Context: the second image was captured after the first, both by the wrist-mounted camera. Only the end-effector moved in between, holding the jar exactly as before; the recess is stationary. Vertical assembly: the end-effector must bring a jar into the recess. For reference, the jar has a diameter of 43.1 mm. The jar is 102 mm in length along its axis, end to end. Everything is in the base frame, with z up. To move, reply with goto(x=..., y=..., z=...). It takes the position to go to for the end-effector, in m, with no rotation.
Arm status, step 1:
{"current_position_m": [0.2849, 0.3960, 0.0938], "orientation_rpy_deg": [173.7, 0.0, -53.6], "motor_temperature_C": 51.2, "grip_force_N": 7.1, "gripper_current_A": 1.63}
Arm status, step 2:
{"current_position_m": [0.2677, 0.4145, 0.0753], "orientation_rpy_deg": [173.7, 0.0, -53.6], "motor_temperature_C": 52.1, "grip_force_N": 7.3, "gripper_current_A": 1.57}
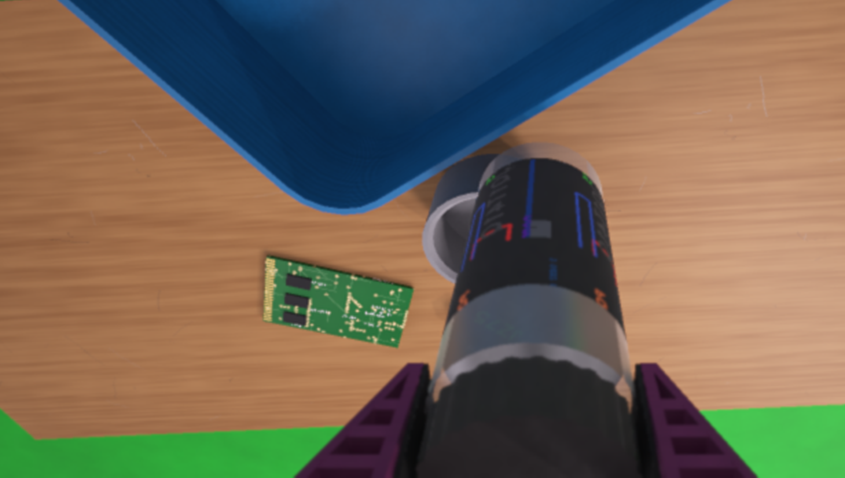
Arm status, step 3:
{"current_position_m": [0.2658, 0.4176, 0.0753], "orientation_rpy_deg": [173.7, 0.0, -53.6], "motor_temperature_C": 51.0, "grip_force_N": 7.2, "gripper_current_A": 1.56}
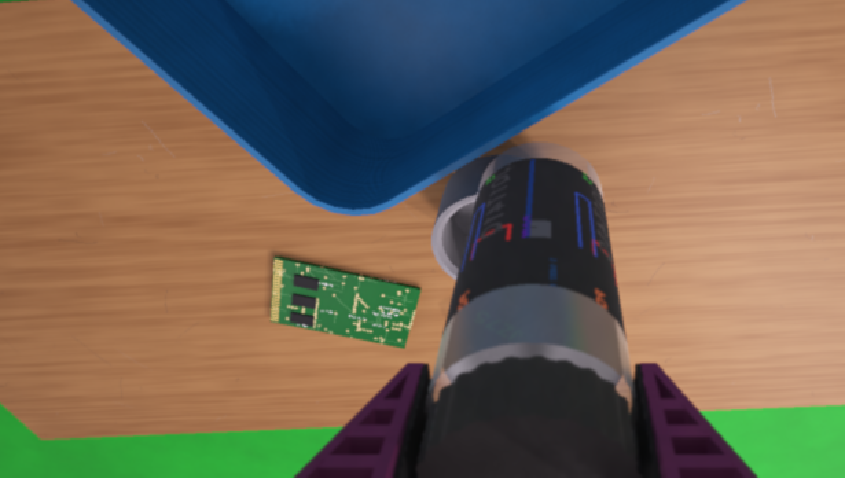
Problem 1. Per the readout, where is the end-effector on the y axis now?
0.4176 m

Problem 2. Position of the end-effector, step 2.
[0.2677, 0.4145, 0.0753]

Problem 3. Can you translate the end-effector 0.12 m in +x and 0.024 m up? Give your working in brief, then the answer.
Now at [0.2658, 0.4176, 0.0753]
Move by [0.1200, 0.0000, 0.0240]
x: 0.2658 + 0.1200 = 0.3858
y: 0.4176 + 0.0000 = 0.4176
z: 0.0753 + 0.0240 = 0.0993
So: goto(x=0.3858, y=0.4176, z=0.0993)
